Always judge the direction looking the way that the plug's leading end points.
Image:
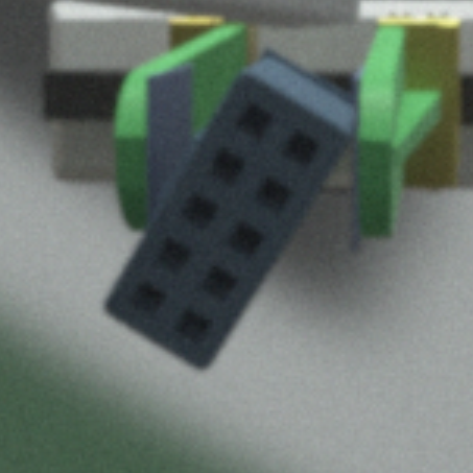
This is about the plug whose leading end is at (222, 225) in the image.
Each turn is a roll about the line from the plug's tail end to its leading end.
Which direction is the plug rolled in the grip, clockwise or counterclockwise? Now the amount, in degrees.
counterclockwise, 31.1°
